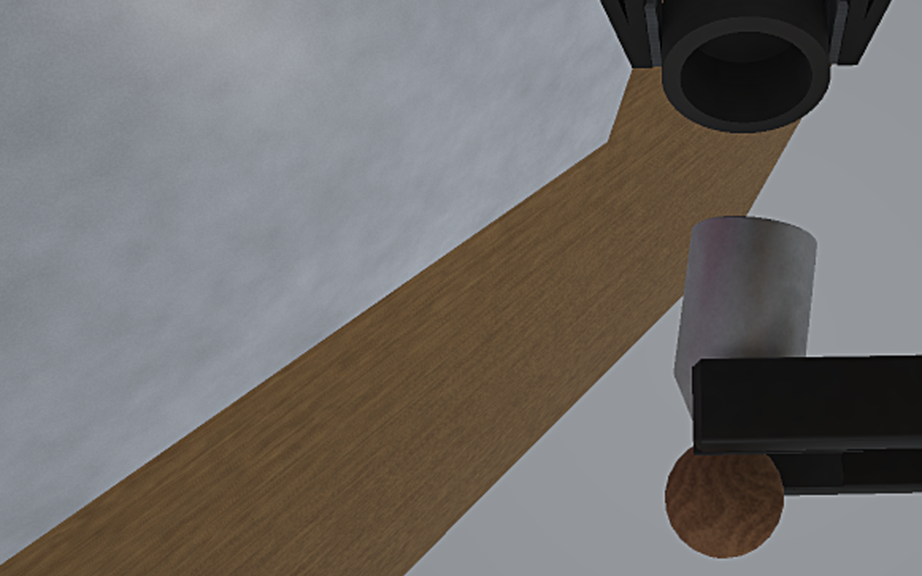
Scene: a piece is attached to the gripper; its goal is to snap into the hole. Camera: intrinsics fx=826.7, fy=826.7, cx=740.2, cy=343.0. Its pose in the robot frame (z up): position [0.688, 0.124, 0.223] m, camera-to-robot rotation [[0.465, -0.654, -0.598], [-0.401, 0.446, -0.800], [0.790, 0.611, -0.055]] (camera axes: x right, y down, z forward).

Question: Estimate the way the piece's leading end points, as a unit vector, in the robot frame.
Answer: [0.59, -0.61, -0.52]
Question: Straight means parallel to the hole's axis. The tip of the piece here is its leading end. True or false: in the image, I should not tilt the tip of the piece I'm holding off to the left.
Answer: False
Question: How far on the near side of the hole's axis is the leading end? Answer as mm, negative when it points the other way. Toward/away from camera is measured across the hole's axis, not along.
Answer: -9.6
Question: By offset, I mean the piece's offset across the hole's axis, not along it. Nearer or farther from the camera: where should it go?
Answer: nearer
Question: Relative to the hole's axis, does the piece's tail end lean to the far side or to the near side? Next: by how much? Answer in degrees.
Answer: Far side, 13.5°
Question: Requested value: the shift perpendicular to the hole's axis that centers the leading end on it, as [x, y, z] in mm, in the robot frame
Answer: [7.3, 5.7, -2.5]
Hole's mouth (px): (746, 80)
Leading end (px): (754, 236)
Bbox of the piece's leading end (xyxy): [694, 215, 814, 253]
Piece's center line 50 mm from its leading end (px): (724, 499)
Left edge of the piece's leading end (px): (694, 230)
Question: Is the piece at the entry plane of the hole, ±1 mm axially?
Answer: No
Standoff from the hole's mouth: 29.4 mm
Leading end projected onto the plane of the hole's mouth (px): (750, 112)
